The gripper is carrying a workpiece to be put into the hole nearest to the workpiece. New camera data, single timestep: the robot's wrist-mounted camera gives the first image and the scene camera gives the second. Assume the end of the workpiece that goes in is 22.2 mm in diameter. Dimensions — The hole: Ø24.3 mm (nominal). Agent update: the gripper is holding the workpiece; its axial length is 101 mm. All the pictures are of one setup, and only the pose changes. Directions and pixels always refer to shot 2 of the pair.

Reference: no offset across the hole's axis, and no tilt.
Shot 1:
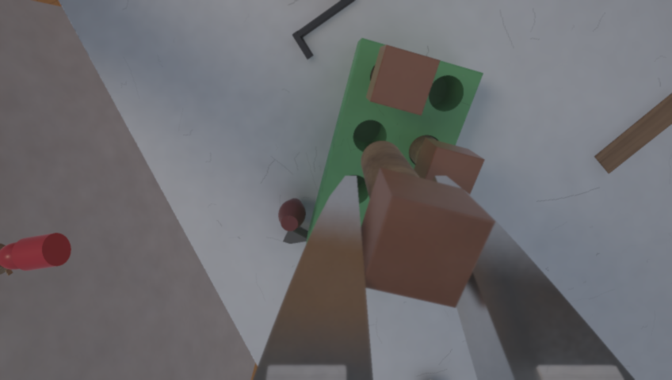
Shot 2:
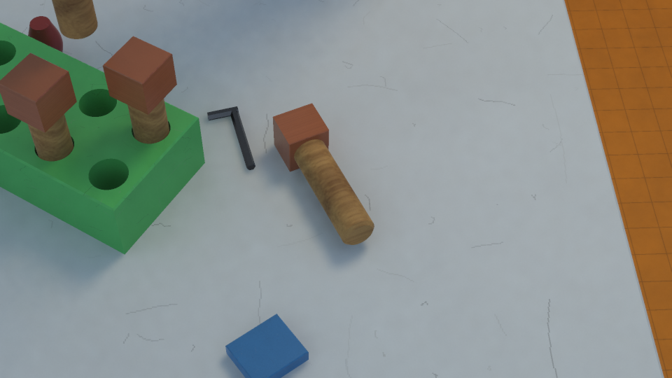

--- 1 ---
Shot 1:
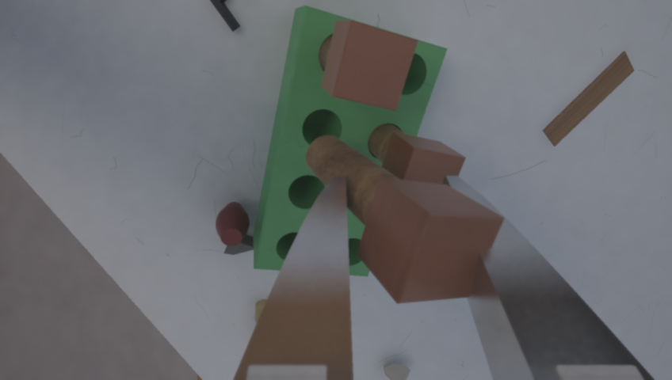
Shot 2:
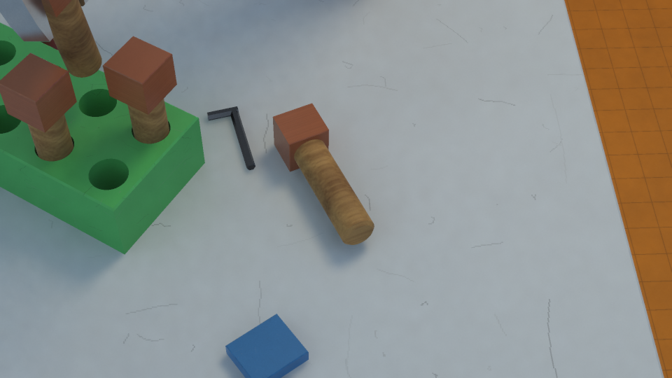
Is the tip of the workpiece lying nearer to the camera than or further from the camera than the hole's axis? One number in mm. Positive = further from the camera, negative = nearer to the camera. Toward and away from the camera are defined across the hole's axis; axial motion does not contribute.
6.6
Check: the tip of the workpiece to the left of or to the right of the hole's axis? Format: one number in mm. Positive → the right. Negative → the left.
-2.0
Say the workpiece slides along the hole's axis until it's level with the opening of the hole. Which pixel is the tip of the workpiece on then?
[92, 96]

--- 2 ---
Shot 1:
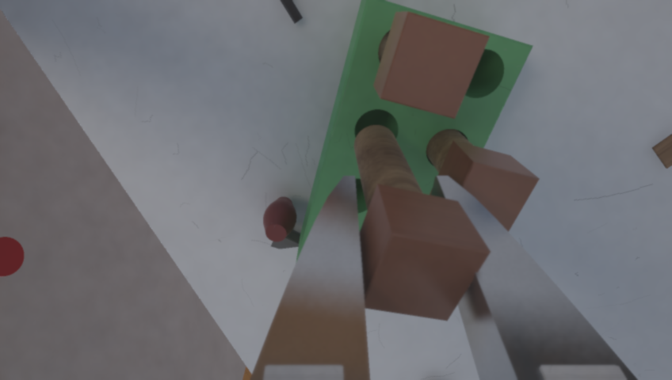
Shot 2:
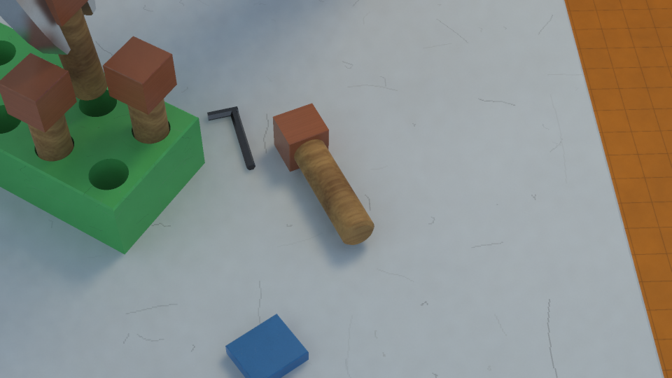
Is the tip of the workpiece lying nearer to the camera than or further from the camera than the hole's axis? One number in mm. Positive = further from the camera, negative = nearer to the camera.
3.8
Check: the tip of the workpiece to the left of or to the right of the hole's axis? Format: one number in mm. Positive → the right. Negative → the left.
-2.2
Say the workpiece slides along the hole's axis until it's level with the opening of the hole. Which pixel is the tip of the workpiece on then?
[93, 99]

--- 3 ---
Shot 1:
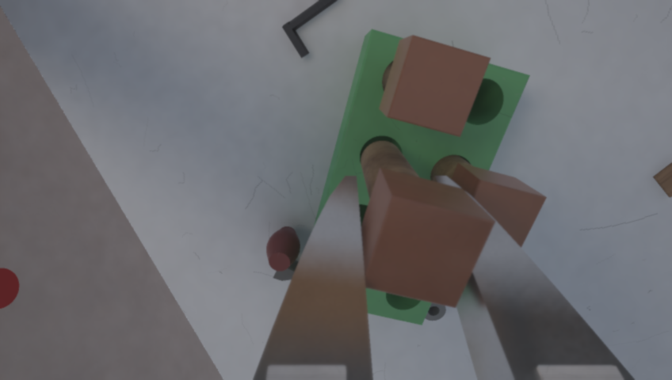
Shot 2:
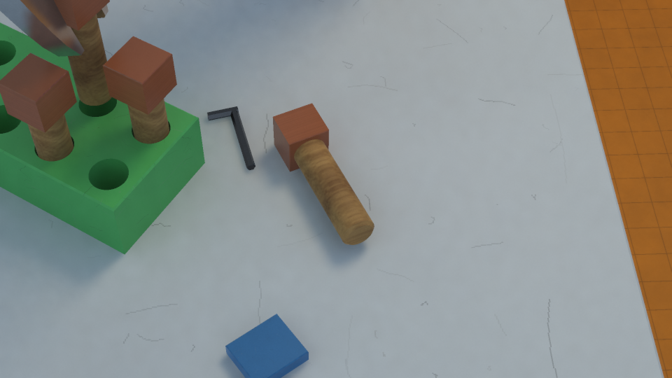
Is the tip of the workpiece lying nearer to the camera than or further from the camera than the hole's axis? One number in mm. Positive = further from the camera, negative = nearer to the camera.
0.8
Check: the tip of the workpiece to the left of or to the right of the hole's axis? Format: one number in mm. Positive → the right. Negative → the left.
0.4
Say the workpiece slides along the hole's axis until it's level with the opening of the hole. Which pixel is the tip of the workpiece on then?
[98, 101]

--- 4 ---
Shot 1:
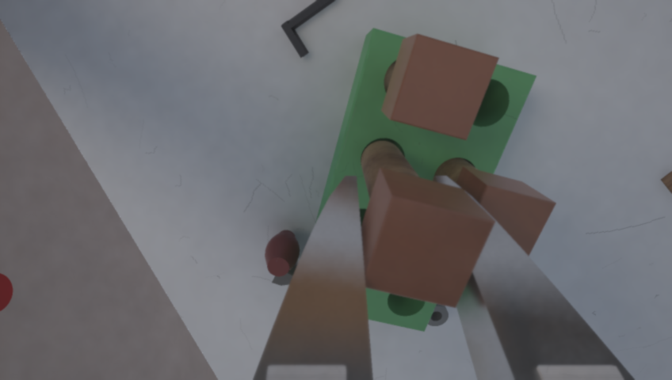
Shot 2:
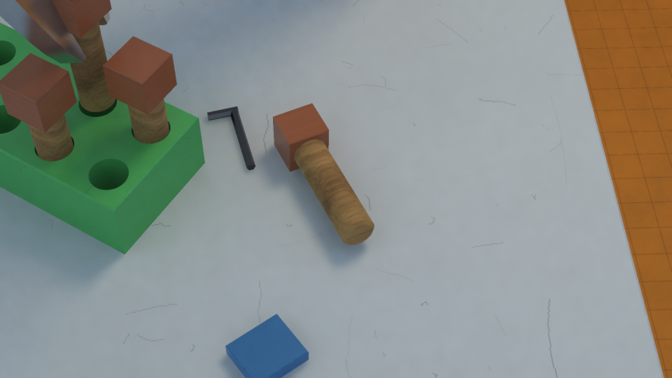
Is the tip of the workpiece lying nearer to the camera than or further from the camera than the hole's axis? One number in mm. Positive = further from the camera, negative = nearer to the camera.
0.9
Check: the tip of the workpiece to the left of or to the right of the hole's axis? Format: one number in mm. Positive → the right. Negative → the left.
0.5
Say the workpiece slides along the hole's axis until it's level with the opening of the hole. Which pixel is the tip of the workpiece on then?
[98, 101]
